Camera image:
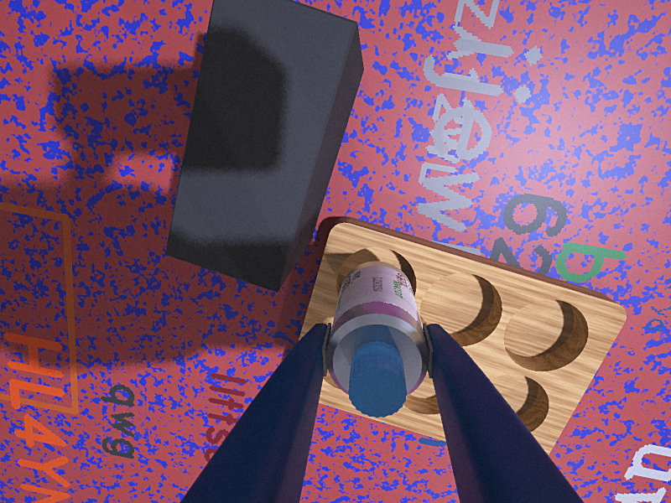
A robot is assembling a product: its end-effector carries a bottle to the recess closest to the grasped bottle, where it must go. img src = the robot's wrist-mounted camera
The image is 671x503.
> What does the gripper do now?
It's lined up and straight, so slide it straight in.
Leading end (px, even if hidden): [375, 293]
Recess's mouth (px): [375, 285]
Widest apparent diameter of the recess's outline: 80 px
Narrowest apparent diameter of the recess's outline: 74 px
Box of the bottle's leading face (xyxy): [345, 264, 406, 321]
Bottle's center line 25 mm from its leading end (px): [376, 322]
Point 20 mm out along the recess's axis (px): [376, 305]
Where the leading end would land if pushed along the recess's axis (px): [375, 285]
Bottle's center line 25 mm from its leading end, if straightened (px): [376, 322]
